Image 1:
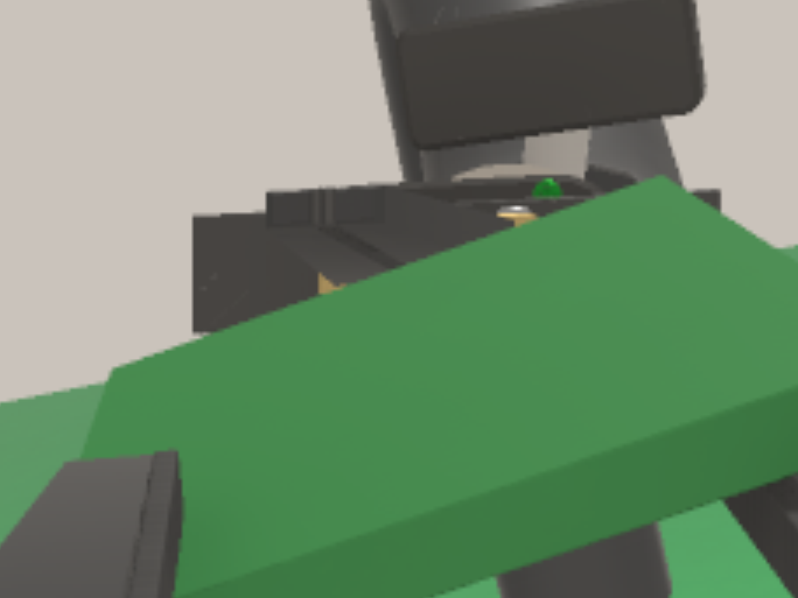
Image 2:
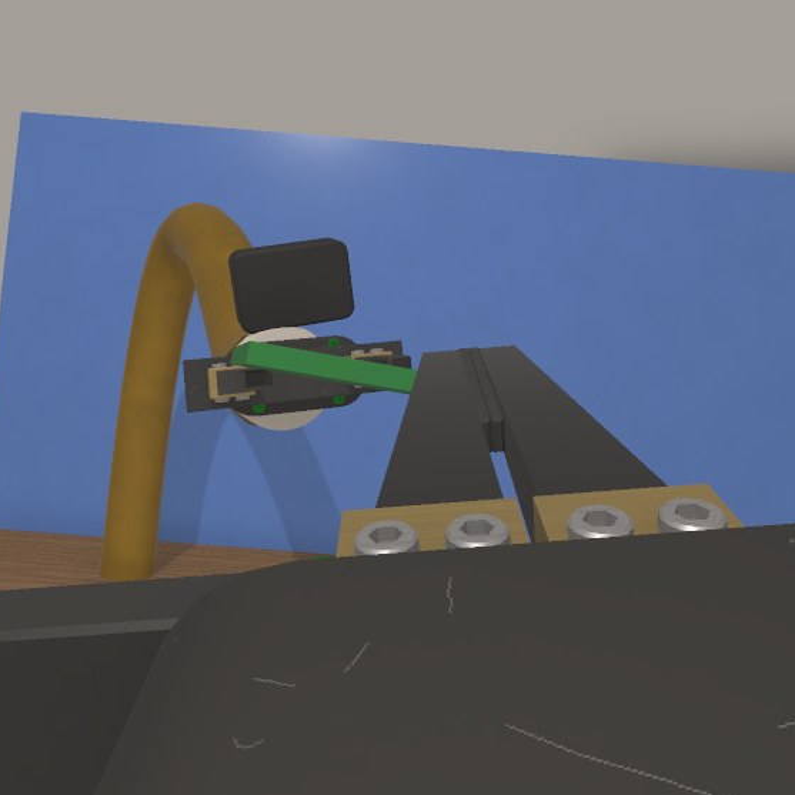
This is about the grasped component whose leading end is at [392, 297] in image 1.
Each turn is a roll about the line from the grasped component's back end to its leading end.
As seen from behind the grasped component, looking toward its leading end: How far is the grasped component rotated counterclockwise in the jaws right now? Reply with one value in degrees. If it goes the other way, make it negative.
15.2
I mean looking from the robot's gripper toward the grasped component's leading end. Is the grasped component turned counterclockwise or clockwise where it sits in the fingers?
Counterclockwise
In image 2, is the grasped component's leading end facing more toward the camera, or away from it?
Toward
